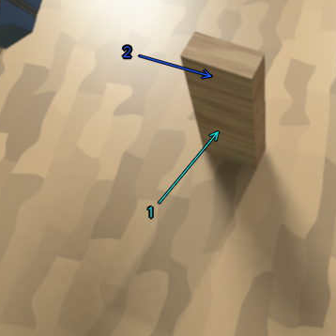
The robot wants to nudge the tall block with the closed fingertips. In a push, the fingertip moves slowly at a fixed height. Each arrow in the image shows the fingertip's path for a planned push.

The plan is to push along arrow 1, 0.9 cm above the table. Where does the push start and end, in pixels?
From (159, 202) to (217, 132)

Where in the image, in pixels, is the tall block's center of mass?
(229, 109)

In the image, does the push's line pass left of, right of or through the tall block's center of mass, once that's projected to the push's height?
Left of it

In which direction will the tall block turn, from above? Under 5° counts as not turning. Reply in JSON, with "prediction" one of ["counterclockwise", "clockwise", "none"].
{"prediction": "clockwise"}
